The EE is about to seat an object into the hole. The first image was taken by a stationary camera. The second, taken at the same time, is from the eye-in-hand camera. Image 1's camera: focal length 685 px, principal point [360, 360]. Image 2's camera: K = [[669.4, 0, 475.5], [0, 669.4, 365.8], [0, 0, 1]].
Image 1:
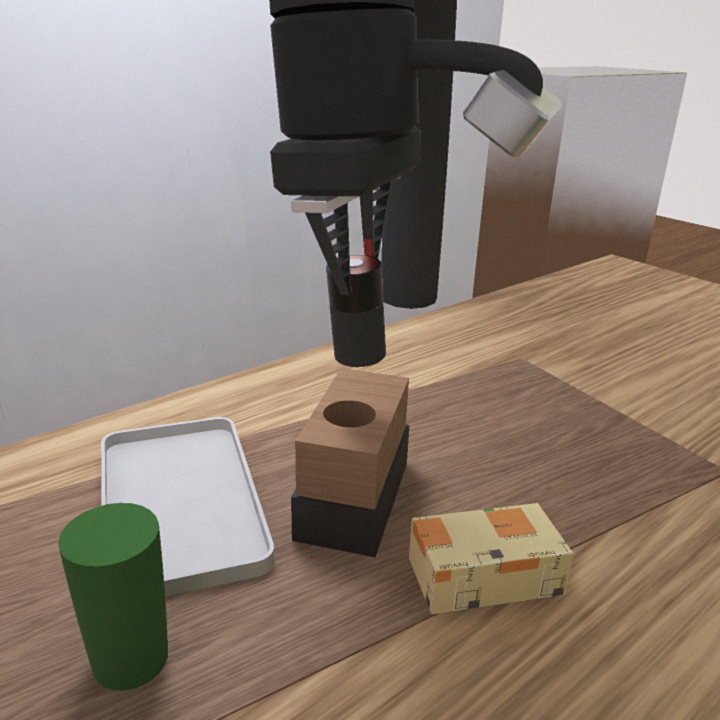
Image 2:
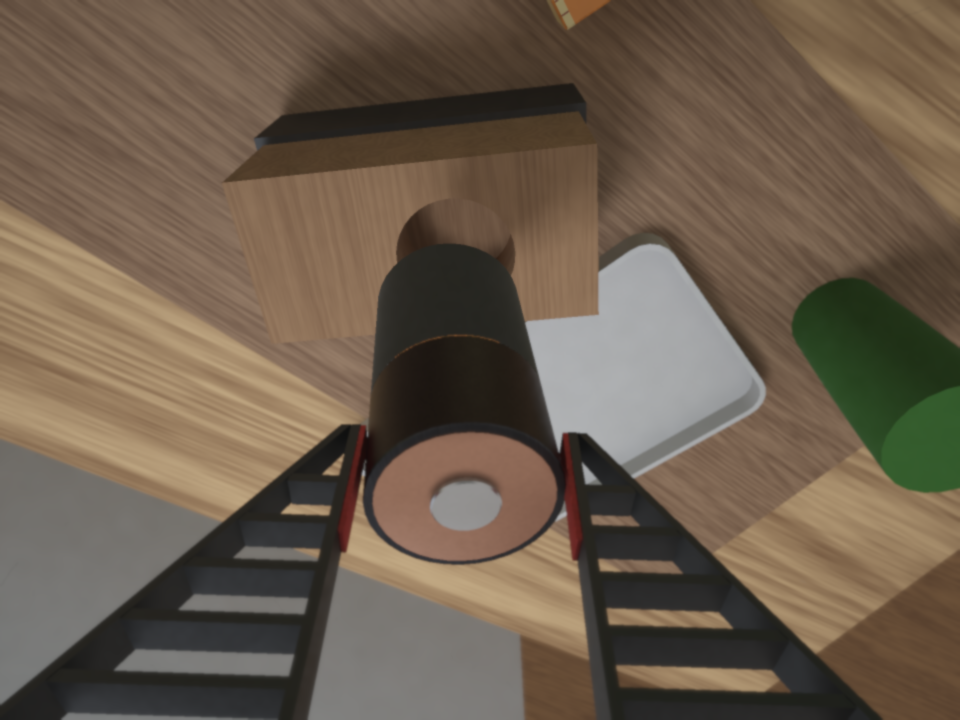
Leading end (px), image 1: [360, 354]
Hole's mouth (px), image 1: [349, 413]
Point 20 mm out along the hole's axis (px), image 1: [350, 387]
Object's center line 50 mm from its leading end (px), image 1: [354, 281]
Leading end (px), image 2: [448, 306]
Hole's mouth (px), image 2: [455, 256]
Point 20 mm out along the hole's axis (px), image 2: [453, 285]
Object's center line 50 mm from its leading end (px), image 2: [461, 454]
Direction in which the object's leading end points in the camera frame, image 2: [-0.08, -0.59, 0.81]
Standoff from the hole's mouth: 45 mm
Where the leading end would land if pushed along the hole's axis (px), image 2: [455, 237]
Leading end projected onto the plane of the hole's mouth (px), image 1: [358, 415]

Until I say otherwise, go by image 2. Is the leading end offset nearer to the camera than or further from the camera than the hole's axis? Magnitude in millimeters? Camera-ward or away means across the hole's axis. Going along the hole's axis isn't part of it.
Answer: Nearer, 6 mm

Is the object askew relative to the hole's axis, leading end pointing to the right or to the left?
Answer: Left

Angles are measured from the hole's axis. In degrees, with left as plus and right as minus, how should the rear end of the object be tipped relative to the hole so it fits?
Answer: +5°

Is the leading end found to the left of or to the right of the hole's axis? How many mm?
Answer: Left, 1 mm

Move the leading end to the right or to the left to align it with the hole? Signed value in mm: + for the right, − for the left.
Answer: 1

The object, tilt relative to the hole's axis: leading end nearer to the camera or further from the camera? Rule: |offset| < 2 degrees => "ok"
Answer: Nearer

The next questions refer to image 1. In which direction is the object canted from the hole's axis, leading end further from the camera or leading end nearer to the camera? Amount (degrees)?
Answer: Further, 3 degrees

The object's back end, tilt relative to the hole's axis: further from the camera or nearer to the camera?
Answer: Nearer
